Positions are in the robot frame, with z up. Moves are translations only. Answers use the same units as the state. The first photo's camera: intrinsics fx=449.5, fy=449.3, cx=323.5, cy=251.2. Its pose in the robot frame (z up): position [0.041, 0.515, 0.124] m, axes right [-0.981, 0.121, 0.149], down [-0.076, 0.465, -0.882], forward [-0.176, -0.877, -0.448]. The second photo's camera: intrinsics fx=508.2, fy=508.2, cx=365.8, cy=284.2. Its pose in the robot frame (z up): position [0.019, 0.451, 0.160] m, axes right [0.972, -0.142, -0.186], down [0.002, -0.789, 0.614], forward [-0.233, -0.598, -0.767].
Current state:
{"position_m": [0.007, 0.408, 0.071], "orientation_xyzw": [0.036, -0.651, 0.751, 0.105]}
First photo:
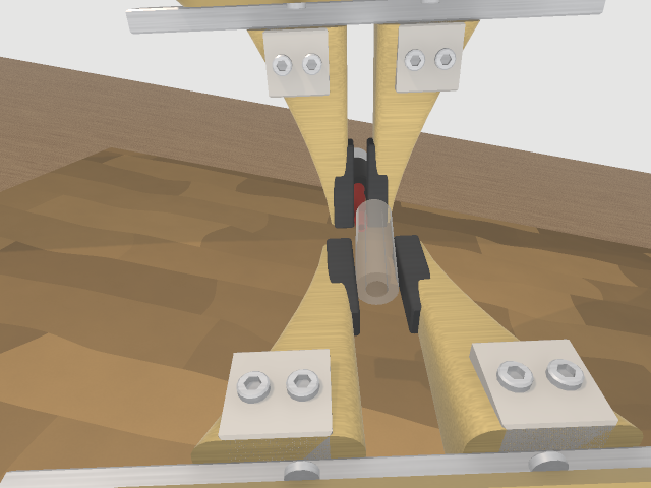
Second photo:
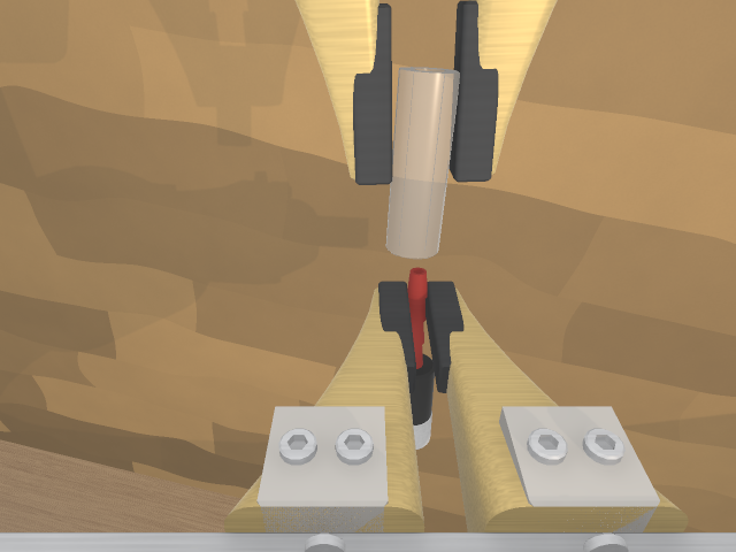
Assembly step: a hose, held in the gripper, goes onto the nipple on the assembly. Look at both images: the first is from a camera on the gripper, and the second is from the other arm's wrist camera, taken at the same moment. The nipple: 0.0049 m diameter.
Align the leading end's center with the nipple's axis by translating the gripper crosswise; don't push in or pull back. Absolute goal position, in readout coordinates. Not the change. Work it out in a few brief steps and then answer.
Now at [0.007, 0.408, 0.071]
Move by [0.000, -0.002, -0.012]
x: 0.007 + 0.000 = 0.007
y: 0.408 - 0.002 = 0.406
z: 0.071 - 0.012 = 0.059
So: [0.007, 0.406, 0.059]

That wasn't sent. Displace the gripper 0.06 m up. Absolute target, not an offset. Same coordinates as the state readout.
[0.007, 0.408, 0.131]
